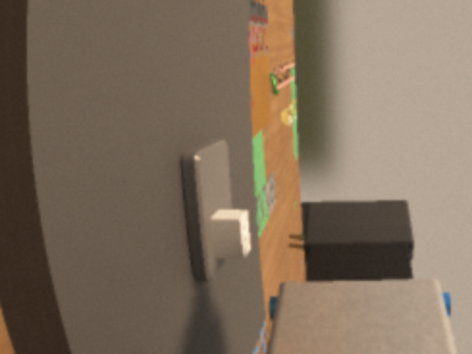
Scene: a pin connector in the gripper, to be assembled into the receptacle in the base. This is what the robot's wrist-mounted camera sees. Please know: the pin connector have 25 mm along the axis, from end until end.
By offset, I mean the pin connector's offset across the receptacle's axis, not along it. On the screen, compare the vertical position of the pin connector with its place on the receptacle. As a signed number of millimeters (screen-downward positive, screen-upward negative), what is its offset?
+1.6 mm
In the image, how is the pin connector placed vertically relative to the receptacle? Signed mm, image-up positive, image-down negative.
-1.6 mm
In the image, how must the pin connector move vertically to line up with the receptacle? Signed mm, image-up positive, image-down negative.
+1.6 mm
